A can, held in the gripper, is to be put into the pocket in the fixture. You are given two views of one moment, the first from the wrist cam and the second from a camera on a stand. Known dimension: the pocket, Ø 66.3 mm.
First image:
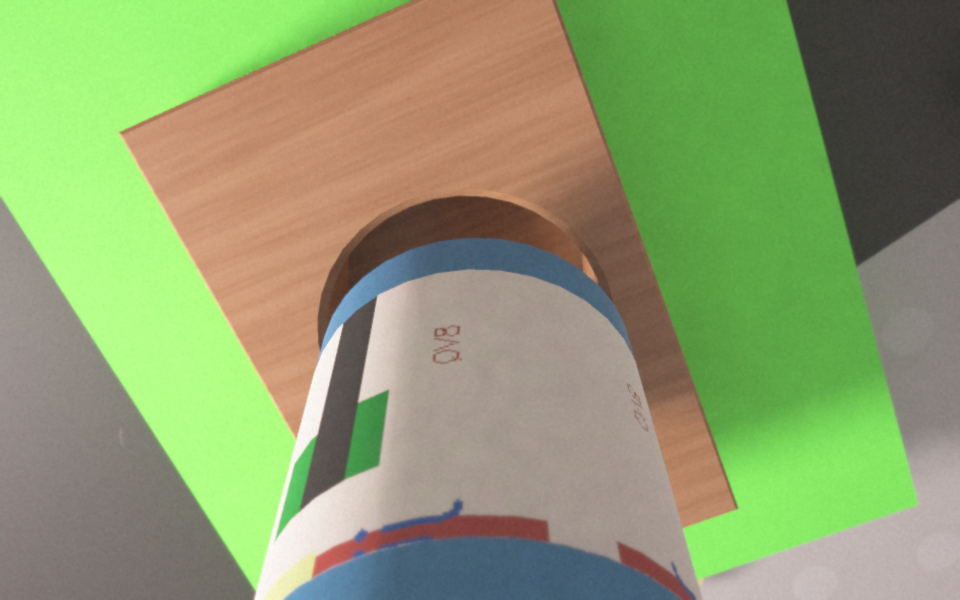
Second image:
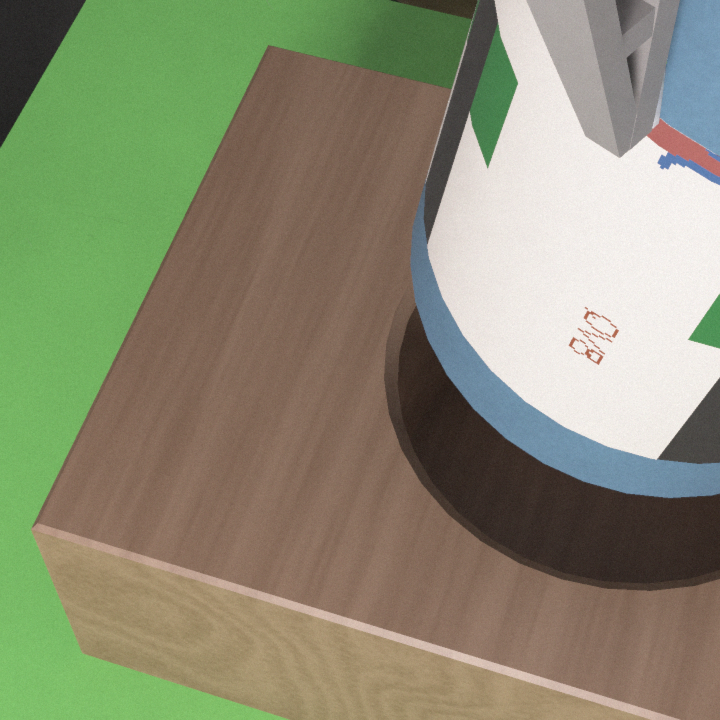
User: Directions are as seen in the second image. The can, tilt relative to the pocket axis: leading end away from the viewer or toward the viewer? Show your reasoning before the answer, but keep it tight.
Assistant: Leading end at (642, 279)
30 mm back along its center line: (709, 165)
If it were straight, that would be at (674, 137)
The difference has a component of 17.0 px toward the viewer
At about 6.32 px/mm, that's 17.0 / 6.32 = 2.7 mm
Its back end leans asin(2.7 / 30) = 5° that way, so its leading end points away from the viewer
=> Away
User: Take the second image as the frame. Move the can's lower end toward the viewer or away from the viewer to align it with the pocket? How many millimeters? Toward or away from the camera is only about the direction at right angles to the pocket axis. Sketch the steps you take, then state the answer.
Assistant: The second image: leading end at (642, 279), pocket at (622, 371)
The first image: leading end at (476, 369), pocket at (466, 334)
Let g be the gap along the axis, d the offset away from the second image's camera, and s the offset to the right in the second image
s ≈ 0.0 mm
In the second image it looks 13.0 mm out along the axis: 0.54 g + 0.84 d = 13.0
In the first image it looks 7.4 mm out along the axis: 0.4 g - 0.39 d + 0.83 s = 7.4
Solving: g = 20.6 mm, d = 2.2 mm
=> Toward, 2.2 mm
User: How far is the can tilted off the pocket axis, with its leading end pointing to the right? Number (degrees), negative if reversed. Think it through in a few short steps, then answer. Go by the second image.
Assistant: Leading end at (642, 279)
30 mm back along its center line: (709, 165)
If it were straight, that would be at (674, 137)
The difference has a component of 40.5 px to the right
At about 8.34 px/mm, that's 40.5 / 8.34 = 4.9 mm
Its back end leans asin(4.9 / 30) = 9° that way, so its leading end points to the left
=> -9
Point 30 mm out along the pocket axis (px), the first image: (467, 394)
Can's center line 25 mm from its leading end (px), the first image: (477, 449)
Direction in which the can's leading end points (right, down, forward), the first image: [-0.01, -0.53, 0.85]
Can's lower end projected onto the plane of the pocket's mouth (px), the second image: (624, 359)
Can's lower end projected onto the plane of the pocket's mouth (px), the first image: (475, 330)
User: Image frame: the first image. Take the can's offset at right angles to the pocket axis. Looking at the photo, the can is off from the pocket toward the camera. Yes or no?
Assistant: Yes
